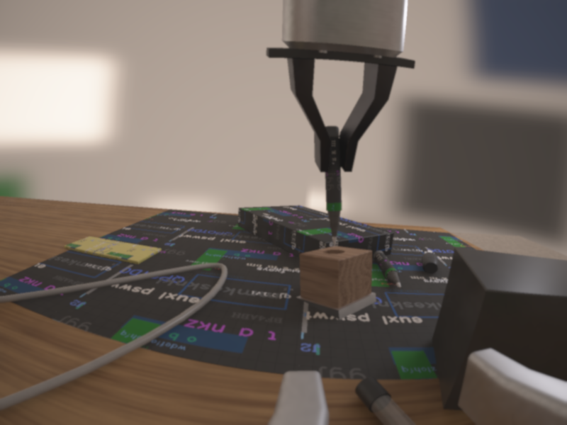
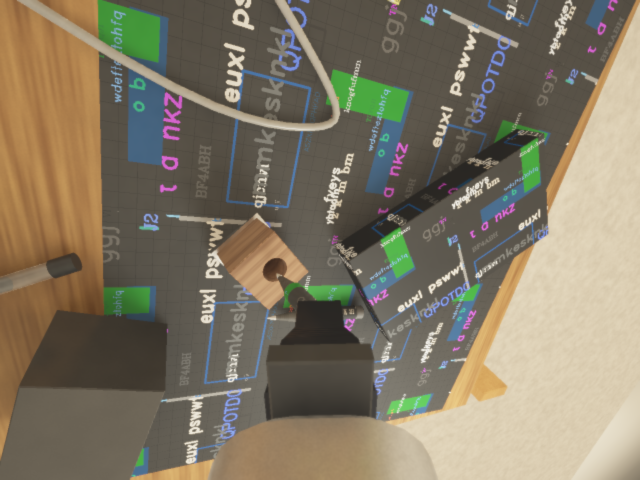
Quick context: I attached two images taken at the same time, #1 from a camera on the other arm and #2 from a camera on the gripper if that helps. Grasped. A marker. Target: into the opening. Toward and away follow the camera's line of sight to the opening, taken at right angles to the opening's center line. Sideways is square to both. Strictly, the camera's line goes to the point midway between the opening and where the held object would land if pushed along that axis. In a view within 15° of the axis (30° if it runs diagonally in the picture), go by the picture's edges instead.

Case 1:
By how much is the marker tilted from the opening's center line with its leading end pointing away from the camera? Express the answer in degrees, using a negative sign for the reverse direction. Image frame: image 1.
0.5
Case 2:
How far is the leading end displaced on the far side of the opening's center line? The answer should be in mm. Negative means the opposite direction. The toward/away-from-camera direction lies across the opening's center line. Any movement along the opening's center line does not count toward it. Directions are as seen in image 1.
-1
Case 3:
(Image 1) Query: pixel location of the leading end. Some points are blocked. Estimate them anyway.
(334, 245)
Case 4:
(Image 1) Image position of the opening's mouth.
(333, 251)
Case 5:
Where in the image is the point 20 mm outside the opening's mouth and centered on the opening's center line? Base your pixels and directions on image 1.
(333, 224)
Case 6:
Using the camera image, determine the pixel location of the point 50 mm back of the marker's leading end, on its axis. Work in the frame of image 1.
(333, 176)
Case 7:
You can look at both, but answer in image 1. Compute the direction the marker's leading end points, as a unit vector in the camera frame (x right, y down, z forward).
[0.03, 1.00, 0.07]
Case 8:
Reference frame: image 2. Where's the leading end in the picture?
(276, 273)
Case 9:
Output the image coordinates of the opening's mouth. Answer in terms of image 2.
(275, 269)
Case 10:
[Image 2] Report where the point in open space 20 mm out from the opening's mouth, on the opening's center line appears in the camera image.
(287, 283)
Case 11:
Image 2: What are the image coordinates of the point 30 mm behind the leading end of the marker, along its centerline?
(296, 295)
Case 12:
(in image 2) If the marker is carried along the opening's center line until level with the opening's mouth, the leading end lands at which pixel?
(273, 270)
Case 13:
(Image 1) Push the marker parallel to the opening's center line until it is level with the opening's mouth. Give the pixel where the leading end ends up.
(334, 251)
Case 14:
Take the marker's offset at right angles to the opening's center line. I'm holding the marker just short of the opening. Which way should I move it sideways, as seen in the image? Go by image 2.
Right.
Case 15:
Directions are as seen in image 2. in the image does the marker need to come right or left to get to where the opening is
right
